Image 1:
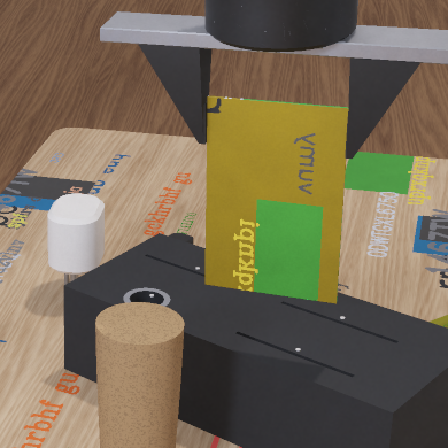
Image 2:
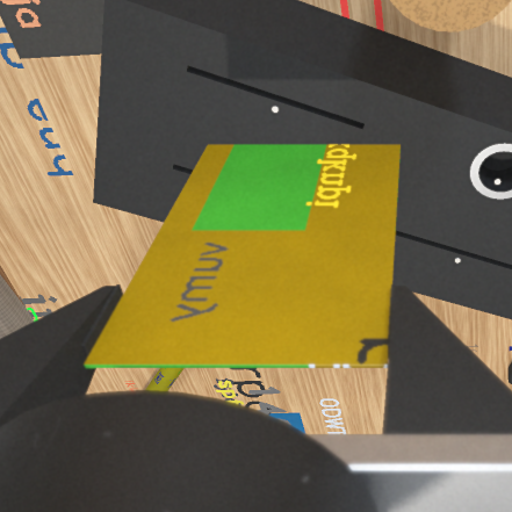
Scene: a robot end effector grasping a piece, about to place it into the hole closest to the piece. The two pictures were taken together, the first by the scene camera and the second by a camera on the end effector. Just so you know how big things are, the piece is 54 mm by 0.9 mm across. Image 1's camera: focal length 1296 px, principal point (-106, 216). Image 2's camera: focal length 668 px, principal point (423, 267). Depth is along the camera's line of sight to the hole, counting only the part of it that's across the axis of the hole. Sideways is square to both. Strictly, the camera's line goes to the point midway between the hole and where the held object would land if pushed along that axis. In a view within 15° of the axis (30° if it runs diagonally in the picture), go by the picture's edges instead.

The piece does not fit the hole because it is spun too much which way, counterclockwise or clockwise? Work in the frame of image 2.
counterclockwise
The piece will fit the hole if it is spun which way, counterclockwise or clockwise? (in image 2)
clockwise
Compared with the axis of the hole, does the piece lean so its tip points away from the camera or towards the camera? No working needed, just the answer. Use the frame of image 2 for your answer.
away
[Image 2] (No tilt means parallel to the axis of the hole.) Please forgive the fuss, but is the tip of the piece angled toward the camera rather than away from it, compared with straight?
No
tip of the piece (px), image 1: (269, 293)
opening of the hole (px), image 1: (293, 353)
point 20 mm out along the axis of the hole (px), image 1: (296, 311)
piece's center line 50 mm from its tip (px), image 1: (273, 185)
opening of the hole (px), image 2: (277, 98)
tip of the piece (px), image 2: (304, 145)
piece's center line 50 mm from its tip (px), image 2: (272, 249)
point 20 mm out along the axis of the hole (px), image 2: (265, 129)
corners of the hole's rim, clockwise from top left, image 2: (188, 65), (363, 123), (361, 128), (187, 71)
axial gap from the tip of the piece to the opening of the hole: 25.1 mm
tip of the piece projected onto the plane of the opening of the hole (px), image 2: (316, 105)
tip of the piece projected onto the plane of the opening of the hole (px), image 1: (266, 345)
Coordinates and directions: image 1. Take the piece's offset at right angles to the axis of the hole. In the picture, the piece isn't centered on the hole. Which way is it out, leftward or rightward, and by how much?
Leftward, 11.1 mm
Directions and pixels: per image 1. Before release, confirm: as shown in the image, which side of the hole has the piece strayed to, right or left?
Left
